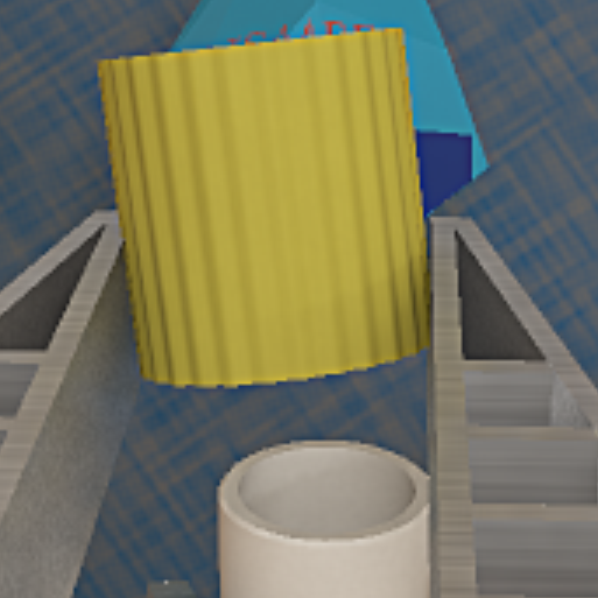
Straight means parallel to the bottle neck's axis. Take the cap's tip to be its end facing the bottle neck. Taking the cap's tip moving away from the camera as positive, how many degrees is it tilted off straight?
-15.2°

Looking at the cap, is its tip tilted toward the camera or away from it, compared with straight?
toward

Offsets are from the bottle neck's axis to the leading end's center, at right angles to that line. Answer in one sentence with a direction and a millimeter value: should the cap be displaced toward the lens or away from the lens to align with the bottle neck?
It should be displaced 3.2 mm toward the lens.

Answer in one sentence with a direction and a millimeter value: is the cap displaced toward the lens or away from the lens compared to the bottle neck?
It is displaced 3.2 mm away from the lens.

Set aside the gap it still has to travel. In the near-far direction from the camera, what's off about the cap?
It's too far from the camera.

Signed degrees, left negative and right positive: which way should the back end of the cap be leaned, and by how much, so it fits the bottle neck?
+7.4°

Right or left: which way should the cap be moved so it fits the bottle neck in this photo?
right
